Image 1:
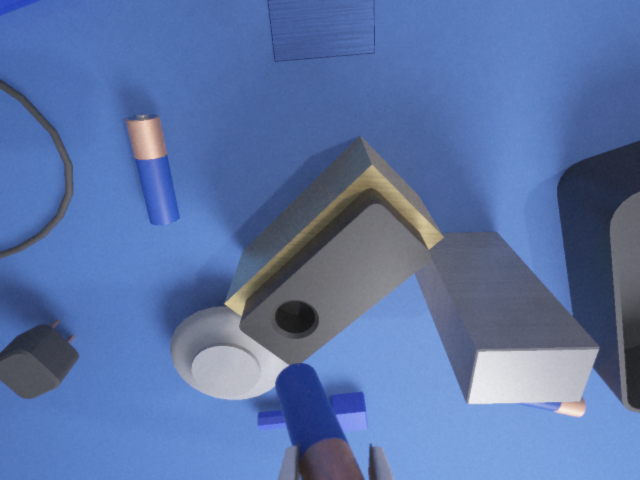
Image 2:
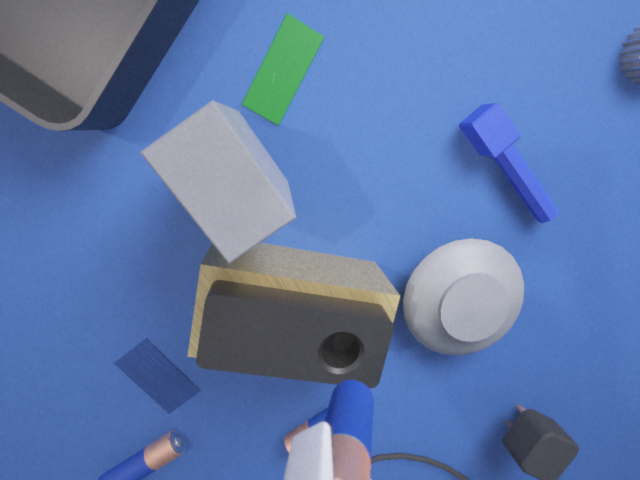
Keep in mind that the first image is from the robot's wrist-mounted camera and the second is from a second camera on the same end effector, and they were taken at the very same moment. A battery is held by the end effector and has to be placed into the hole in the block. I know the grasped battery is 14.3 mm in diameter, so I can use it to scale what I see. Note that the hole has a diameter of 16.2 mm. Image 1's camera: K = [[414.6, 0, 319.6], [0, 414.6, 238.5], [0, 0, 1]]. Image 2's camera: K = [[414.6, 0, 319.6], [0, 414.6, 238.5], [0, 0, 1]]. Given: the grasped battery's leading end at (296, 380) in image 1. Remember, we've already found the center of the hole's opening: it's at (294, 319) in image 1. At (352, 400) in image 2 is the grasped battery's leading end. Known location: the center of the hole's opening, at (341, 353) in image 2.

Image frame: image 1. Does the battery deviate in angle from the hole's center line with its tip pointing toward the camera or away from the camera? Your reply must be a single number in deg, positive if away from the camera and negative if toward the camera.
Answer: +9

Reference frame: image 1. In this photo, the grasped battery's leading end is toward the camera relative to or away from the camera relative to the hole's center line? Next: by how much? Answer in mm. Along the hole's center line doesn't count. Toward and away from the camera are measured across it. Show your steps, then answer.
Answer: Image 1: tip at (296, 380), hole at (294, 319)
Image 2: tip at (352, 400), hole at (341, 353)
Let g be the gap along the axis, d the offset away from image 1's camera, and s the offset to the right in image 1
s ≈ 2.0 mm
In image 1 it looks 19.5 mm out along the axis: 0.61 g + 0.79 d - 0.01 s = 19.5
In image 2 it looks -0.8 mm across the axis (right is positive): 0.98 d - 0.22 s = -0.8
Solving: g = 32.5 mm, d = -0.4 mm
=> 0.4 mm toward

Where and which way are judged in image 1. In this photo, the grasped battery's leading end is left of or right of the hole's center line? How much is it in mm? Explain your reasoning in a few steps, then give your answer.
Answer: Tip at (296, 380), hole at (294, 319)
Gap along the axis ≈ 32.3 mm
Pushed straight in, it lands at (299, 319)
Its miss has a component of 5.0 px right
Scale that way ≈ 2.52 px/mm
Offset = 5.0 / 2.52 = 2.0 mm
=> 2.0 mm right
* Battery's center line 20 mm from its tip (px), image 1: (312, 425)
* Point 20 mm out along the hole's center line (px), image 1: (292, 355)
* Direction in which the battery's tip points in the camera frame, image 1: [-0.28, -0.32, 0.91]
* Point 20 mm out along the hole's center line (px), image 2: (349, 382)
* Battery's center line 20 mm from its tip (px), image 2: (346, 433)
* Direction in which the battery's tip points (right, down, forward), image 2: [0.16, -0.09, 0.98]
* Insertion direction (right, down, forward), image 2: [-0.10, -0.26, 0.96]
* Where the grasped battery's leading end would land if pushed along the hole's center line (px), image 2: (338, 349)

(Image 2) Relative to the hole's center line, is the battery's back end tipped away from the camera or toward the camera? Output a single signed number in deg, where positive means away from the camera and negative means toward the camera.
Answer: -14

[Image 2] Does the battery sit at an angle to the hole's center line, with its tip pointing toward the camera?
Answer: No
